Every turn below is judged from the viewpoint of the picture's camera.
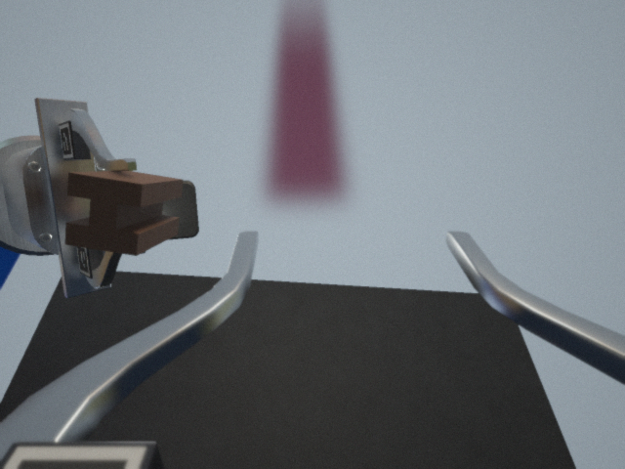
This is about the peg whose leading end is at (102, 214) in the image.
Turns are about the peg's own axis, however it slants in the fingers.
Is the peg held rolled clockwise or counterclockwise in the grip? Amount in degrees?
clockwise, 11°

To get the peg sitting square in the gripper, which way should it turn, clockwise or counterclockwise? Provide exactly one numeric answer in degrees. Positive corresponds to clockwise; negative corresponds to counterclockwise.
-11
